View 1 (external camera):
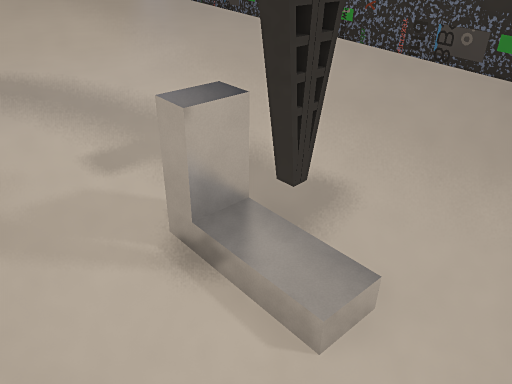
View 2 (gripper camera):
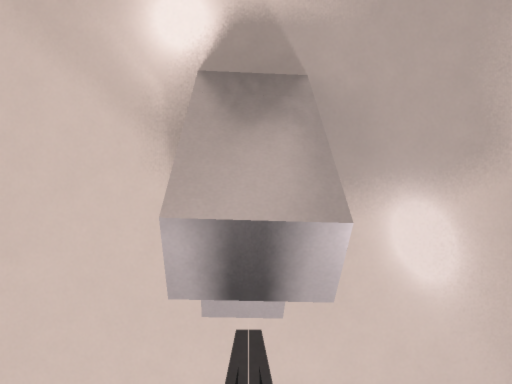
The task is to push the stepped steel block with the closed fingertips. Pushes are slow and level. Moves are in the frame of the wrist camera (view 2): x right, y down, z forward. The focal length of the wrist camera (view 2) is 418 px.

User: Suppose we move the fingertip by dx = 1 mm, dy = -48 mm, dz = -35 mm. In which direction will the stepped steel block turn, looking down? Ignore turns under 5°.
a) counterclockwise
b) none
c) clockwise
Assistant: b

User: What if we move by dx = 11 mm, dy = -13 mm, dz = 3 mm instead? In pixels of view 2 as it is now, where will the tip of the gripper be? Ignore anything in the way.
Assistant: [282, 294]

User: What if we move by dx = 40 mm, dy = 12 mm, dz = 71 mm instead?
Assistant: [333, 311]
